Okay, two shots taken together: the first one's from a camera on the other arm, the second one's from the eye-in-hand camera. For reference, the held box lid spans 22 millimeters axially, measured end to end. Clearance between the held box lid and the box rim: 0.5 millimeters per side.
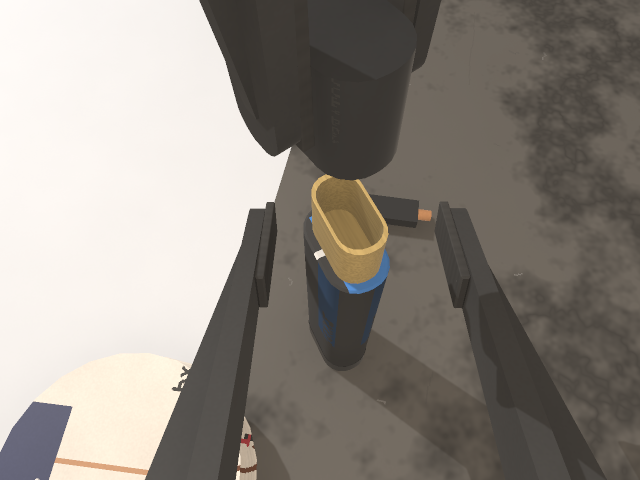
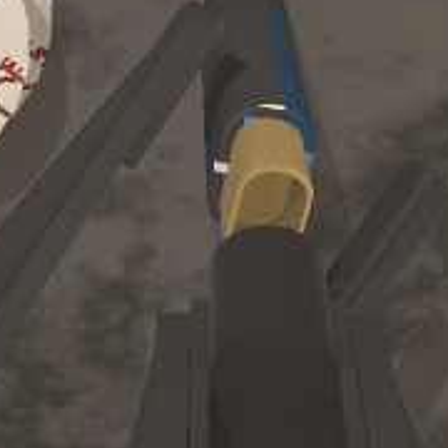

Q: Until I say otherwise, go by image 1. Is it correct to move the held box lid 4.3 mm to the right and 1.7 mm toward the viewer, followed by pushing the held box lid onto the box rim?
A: No. Turn the held box lid 11.4 degrees clockwise, as seen from its back end. Then make that move, and slide it straight on.
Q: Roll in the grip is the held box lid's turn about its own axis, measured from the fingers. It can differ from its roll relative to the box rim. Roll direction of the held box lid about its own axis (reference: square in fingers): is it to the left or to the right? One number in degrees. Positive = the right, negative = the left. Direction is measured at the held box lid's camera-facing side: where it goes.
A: 0.0
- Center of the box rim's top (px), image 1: (348, 211)
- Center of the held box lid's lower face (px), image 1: (332, 123)
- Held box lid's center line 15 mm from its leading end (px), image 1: (332, 57)
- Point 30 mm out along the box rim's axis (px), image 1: (358, 119)
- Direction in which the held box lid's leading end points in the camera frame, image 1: [0.04, 0.45, 0.89]
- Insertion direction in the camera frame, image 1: [0.01, 0.46, 0.89]
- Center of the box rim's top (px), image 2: (267, 224)
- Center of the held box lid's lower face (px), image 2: (265, 303)
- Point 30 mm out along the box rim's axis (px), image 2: (281, 341)
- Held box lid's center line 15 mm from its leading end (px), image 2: (270, 373)
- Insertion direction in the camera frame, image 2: [0.00, -0.65, 0.76]
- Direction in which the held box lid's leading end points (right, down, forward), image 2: [0.03, -0.65, 0.76]
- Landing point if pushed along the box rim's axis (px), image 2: (254, 202)
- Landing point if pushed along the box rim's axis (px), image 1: (329, 203)
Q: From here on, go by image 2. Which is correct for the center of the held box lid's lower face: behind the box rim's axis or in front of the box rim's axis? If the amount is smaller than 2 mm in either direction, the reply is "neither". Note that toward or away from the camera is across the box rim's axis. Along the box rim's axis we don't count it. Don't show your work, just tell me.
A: In front
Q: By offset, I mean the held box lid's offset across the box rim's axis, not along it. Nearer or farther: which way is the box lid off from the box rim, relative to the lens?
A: Nearer
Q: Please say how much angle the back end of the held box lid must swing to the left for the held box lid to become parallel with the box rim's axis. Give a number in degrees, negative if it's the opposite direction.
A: -1.2
